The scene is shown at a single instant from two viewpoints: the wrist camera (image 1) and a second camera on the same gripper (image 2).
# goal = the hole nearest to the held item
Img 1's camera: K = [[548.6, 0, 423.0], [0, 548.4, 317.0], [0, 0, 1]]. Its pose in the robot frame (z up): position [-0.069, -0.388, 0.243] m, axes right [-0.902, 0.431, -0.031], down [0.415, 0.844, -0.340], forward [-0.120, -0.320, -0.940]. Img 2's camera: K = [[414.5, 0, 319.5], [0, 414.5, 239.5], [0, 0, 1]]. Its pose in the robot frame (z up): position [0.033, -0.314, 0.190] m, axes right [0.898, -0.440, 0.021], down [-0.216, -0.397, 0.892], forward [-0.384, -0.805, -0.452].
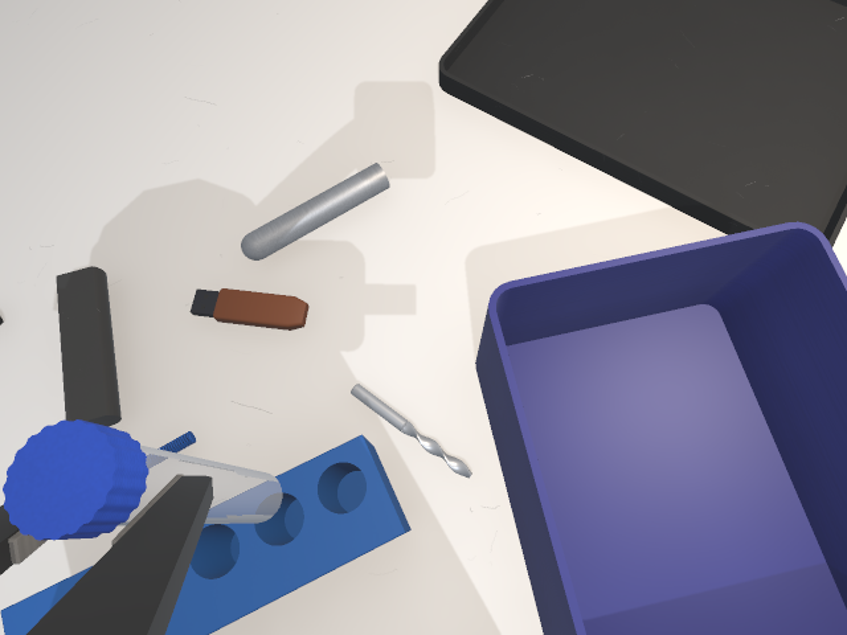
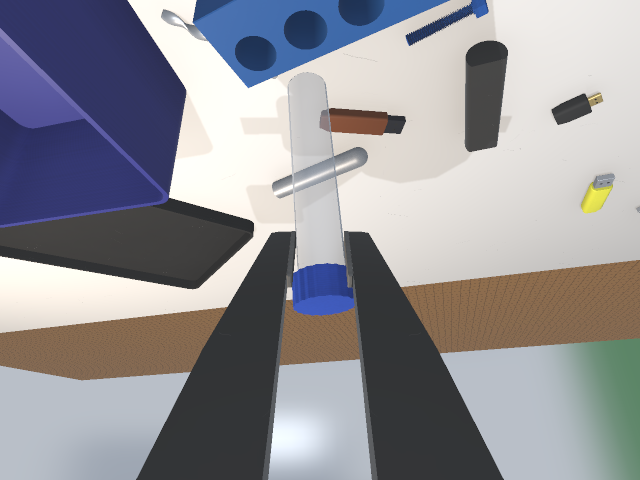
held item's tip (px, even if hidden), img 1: (259, 497)
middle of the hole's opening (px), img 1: (279, 518)
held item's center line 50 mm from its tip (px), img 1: (179, 489)
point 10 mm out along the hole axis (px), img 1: (270, 519)
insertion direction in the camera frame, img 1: [0.03, 0.34, 0.94]
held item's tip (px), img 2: (306, 86)
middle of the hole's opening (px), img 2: (305, 30)
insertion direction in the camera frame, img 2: [-0.02, -0.89, 0.45]
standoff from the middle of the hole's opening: 23.7 mm
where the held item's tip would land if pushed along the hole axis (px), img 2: (306, 44)
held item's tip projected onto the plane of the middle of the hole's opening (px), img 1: (280, 499)
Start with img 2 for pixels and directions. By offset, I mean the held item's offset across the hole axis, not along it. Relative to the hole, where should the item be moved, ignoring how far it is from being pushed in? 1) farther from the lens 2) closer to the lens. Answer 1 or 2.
2
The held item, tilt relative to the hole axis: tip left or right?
left
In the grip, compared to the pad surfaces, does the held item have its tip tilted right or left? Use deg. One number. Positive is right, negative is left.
-4
